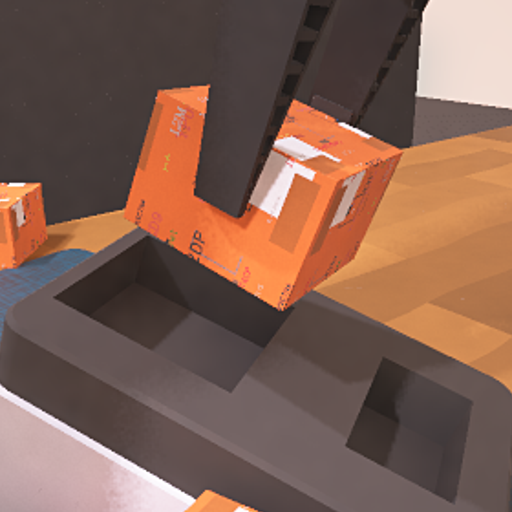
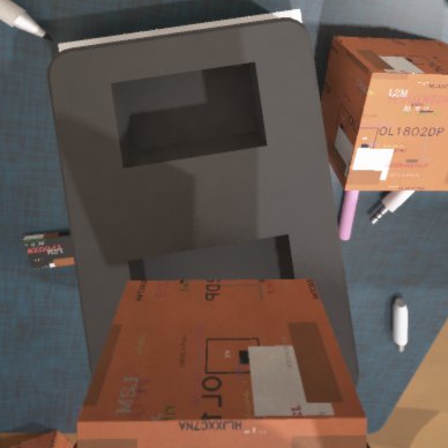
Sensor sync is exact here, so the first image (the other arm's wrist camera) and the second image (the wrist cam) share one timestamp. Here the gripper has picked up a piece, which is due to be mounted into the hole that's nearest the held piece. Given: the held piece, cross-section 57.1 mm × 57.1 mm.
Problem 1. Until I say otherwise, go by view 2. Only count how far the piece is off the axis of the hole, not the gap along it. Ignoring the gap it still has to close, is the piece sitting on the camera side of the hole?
Yes
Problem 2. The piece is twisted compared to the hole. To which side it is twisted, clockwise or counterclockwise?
Clockwise
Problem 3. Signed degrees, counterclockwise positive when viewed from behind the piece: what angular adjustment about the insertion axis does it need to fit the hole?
+8.2
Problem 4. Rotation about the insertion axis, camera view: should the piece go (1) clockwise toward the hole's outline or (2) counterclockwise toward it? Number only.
2
